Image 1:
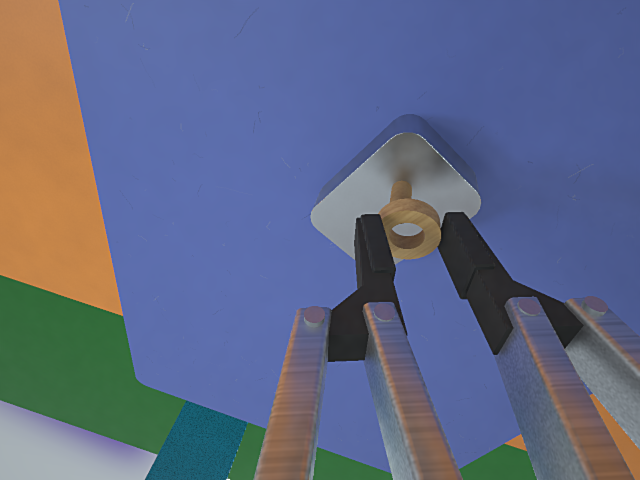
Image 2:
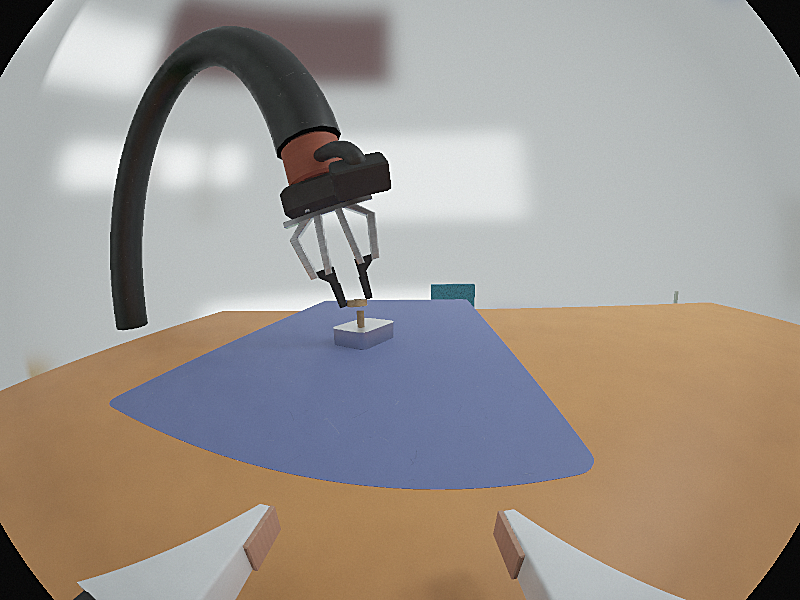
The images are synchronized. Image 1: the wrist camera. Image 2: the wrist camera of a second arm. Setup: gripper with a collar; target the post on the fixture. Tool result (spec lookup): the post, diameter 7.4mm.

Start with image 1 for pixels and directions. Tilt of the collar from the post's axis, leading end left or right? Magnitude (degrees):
Left, 1 deg
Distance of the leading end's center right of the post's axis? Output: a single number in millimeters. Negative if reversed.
2.8
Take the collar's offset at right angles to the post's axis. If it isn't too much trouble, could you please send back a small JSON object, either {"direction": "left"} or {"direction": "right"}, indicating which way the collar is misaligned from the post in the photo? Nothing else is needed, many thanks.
{"direction": "right"}
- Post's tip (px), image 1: x=399, y=215
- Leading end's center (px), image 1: x=407, y=223
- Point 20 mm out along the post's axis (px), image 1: x=395, y=254
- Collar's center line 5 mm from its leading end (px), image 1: x=406, y=233
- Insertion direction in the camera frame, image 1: [0.22, -0.62, 0.75]
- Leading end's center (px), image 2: x=357, y=306
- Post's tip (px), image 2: x=360, y=310
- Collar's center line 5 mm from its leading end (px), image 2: x=356, y=301
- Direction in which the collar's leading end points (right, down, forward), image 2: [0.06, 0.99, 0.09]
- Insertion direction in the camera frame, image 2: [0.02, 0.99, 0.15]
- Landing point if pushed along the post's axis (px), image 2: x=357, y=311
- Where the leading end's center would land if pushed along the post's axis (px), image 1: x=407, y=214
